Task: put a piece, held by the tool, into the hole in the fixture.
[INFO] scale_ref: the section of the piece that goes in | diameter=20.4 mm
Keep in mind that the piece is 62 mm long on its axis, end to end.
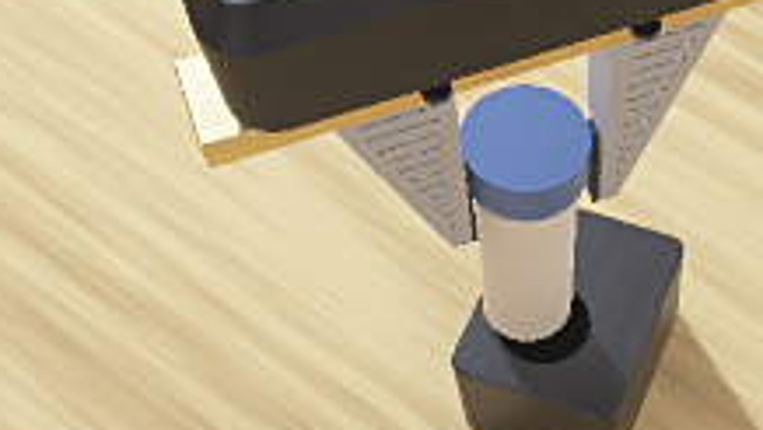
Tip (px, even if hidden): (527, 303)
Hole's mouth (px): (544, 323)
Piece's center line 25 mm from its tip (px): (526, 245)
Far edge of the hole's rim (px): (539, 283)
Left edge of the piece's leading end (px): (487, 306)
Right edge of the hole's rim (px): (590, 318)
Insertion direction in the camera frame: [0.01, 0.43, 0.90]
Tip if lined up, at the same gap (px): (543, 319)
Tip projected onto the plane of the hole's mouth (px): (527, 307)
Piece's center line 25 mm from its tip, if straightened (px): (519, 243)
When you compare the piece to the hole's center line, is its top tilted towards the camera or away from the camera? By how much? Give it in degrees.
1 degree towards
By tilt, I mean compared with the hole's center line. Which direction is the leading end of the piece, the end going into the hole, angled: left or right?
left
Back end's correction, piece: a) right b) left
b
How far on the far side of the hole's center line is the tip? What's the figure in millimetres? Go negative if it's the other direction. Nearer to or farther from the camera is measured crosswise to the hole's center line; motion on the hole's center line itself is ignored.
+4.7
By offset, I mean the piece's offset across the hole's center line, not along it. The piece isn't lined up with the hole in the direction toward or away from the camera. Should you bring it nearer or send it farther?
Nearer
